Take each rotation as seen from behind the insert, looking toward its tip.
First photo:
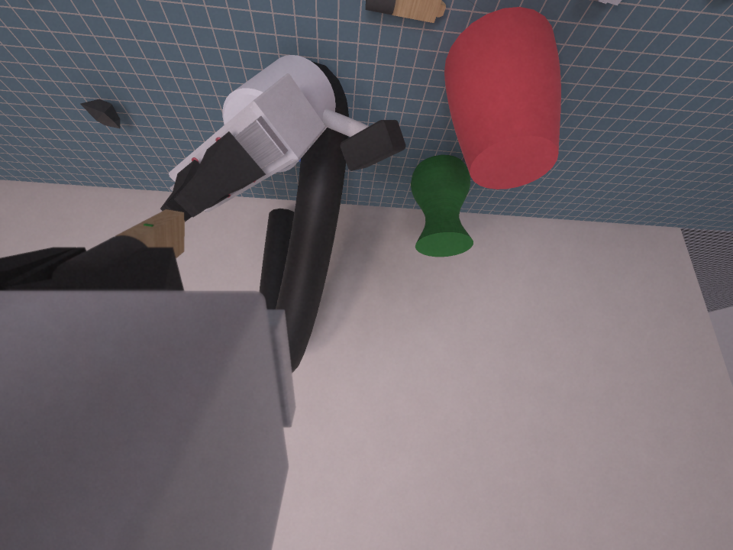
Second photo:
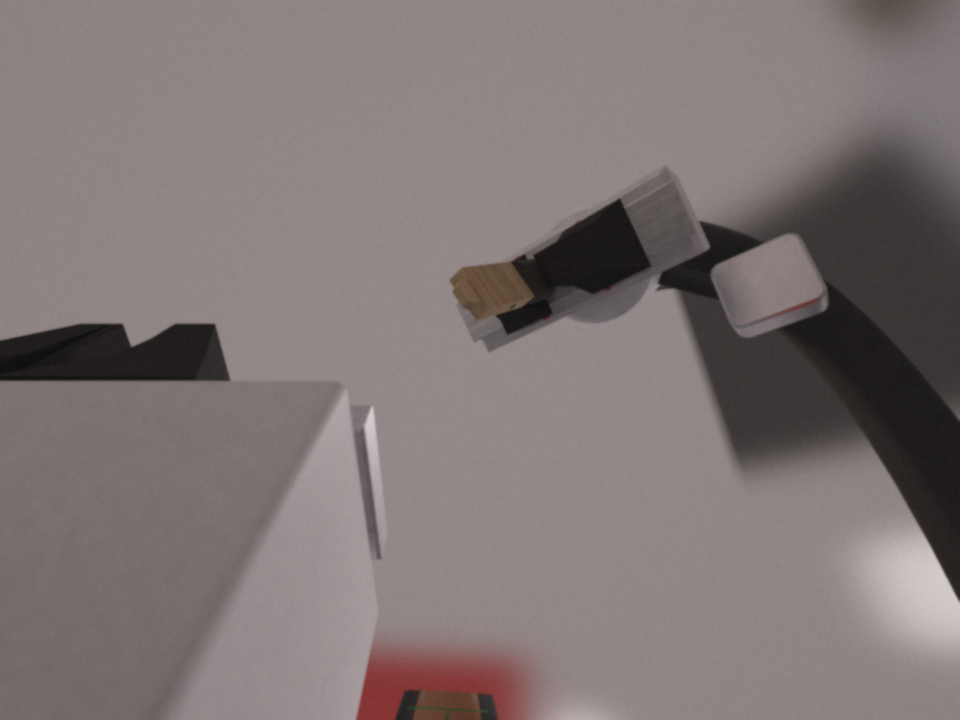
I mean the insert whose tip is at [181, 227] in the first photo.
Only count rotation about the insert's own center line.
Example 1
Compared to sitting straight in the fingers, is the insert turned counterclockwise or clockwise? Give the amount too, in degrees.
clockwise, 11°
